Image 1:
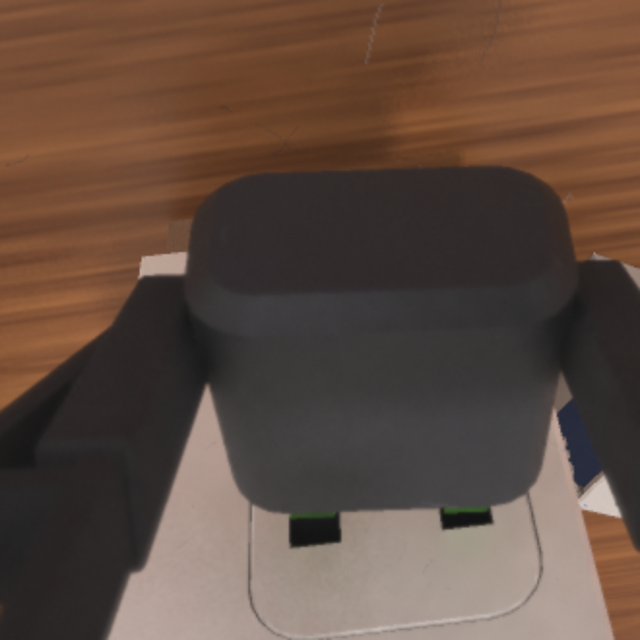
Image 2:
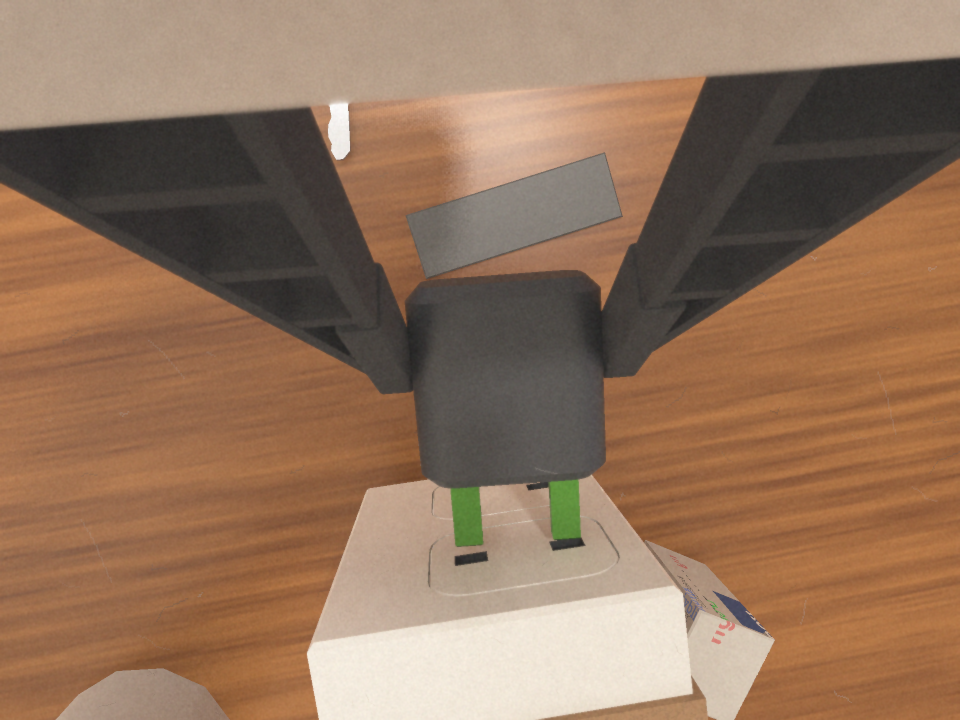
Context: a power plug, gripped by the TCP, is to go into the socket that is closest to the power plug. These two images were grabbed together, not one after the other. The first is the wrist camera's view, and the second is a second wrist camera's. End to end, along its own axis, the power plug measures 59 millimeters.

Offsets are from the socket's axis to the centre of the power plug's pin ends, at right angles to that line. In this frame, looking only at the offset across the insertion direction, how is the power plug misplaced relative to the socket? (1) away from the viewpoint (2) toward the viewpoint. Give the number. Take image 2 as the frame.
1

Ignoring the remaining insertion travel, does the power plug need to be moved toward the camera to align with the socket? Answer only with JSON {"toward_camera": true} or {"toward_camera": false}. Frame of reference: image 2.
{"toward_camera": true}

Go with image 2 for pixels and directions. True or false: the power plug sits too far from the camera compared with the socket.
True

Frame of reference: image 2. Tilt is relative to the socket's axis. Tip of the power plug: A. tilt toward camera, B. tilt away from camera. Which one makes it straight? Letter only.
A

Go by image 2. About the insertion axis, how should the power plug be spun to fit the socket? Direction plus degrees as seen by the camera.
CCW 3°

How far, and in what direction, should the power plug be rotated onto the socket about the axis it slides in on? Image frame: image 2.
3 degrees counterclockwise

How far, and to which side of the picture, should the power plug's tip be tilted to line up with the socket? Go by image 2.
4° to the right

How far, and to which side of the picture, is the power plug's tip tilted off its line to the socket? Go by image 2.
4° to the left
